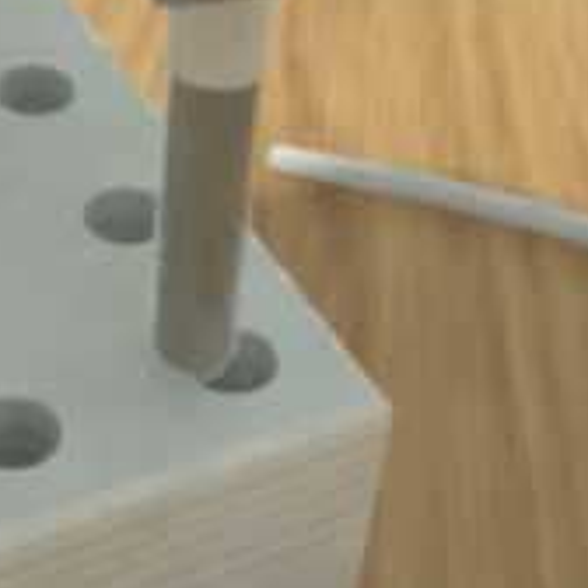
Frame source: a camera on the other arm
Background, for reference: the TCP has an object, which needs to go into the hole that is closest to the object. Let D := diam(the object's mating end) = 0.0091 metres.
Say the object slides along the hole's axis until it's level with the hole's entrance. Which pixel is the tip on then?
(188, 380)
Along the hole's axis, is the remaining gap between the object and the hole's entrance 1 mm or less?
no
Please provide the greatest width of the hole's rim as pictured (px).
94 px
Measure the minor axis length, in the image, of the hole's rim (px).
66 px
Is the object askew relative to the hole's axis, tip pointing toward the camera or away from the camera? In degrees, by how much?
0 deg
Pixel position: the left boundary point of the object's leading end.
(151, 350)
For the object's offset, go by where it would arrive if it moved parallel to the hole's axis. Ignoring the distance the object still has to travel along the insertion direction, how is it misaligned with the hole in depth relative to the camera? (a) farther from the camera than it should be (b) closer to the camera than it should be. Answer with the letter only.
b
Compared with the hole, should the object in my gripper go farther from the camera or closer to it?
It should go farther from the camera.
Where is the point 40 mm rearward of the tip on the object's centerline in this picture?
(219, 26)
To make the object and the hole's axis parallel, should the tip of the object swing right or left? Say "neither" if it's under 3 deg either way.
neither
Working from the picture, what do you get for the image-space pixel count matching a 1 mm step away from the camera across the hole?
6.7
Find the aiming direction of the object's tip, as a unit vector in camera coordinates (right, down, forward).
[-0.07, 0.69, 0.72]
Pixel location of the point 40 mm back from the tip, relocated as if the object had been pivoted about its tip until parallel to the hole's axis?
(219, 27)
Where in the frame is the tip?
(190, 354)
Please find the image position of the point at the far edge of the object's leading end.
(194, 326)
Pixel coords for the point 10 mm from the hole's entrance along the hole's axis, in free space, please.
(239, 290)
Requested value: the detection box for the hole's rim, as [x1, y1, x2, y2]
[185, 327, 278, 393]
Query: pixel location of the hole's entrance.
(231, 359)
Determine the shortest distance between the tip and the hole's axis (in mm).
5.6 mm
